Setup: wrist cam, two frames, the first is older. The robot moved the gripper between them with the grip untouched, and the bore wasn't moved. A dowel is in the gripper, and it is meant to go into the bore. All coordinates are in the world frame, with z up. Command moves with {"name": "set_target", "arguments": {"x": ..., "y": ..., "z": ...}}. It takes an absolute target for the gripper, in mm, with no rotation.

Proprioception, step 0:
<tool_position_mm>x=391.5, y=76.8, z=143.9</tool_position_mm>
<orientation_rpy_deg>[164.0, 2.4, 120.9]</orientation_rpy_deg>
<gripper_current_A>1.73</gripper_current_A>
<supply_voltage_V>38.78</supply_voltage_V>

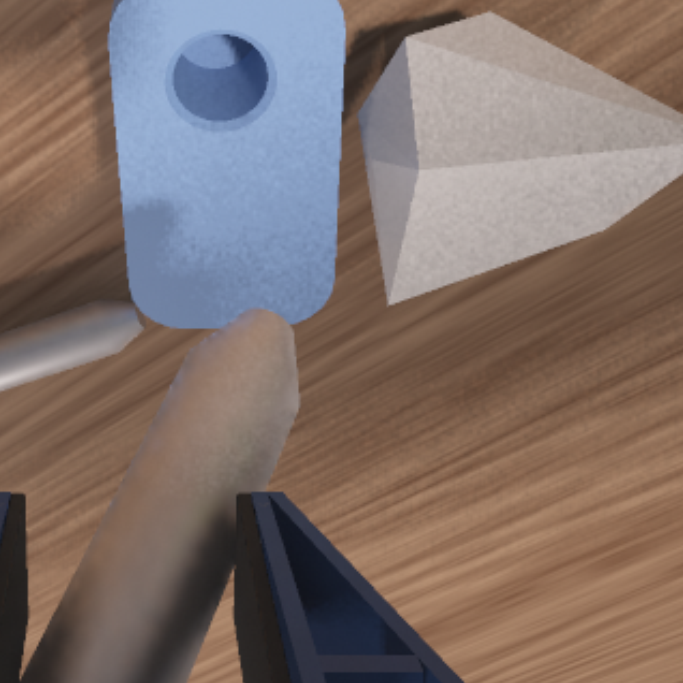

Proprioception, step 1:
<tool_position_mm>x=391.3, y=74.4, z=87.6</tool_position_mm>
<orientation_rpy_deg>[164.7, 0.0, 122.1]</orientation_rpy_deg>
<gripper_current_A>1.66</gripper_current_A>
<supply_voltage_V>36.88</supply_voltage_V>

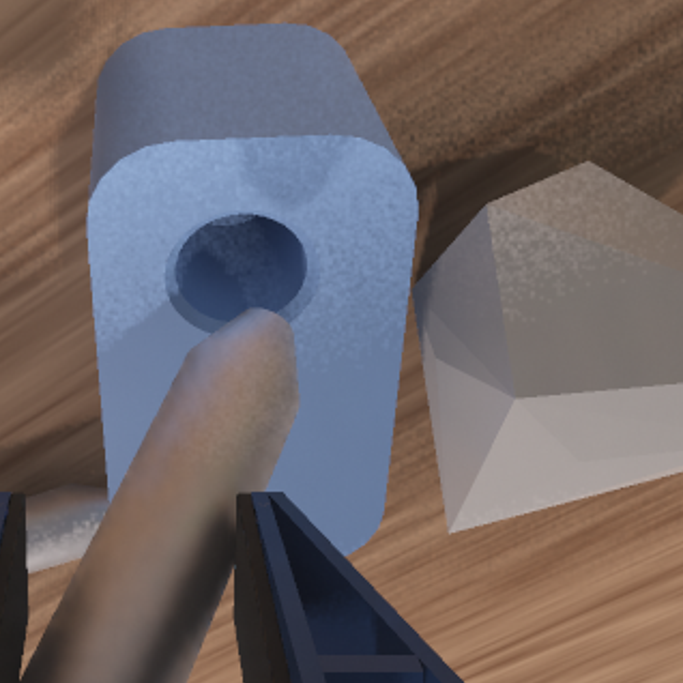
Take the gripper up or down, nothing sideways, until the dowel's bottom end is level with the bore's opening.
{"name": "set_target", "arguments": {"x": 391.3, "y": 74.4, "z": 77.4}}
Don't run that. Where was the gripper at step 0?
x=391.5, y=76.8, z=143.9
